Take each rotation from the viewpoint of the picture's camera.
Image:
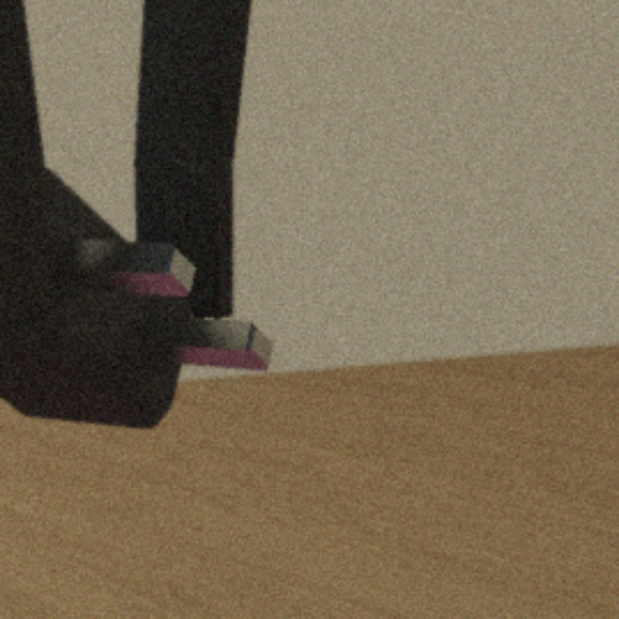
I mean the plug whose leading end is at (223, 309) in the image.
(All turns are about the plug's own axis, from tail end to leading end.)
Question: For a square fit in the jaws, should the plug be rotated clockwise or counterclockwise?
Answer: counterclockwise
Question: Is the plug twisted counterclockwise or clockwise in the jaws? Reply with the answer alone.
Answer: clockwise
